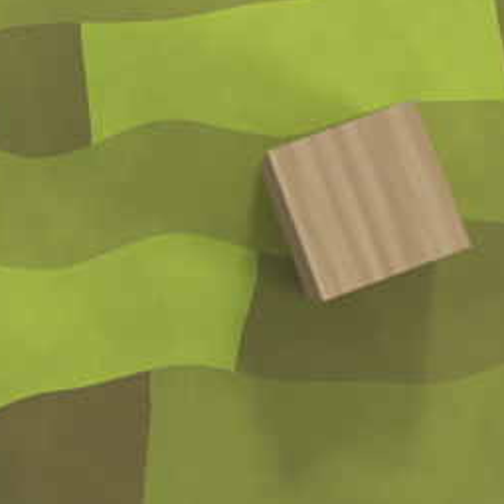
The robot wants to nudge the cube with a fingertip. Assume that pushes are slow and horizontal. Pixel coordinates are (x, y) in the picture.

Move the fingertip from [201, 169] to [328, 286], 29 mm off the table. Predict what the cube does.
It slides, and turns counterclockwise by about 20° (seen from above).
